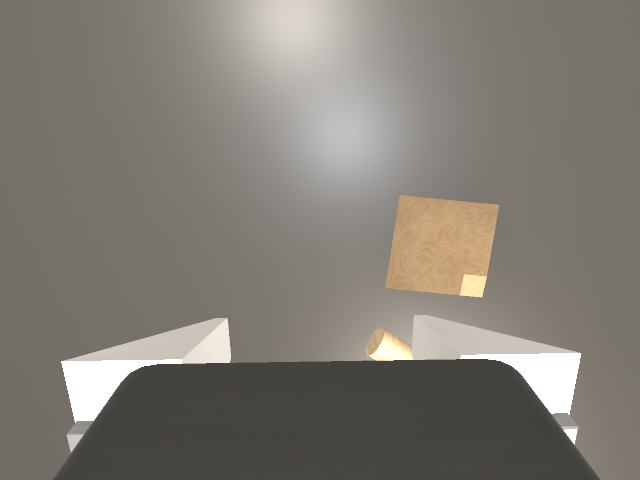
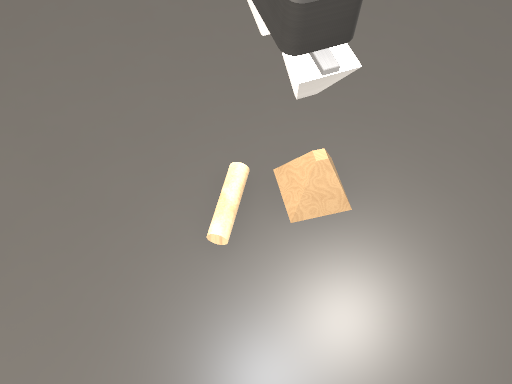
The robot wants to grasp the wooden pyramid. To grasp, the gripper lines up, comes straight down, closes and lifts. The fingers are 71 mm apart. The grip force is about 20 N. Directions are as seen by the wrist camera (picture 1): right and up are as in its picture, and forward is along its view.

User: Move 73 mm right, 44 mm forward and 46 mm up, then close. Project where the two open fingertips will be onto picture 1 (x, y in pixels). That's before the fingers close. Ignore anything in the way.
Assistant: (396, 223) and (541, 221)

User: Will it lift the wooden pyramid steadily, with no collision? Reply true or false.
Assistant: false
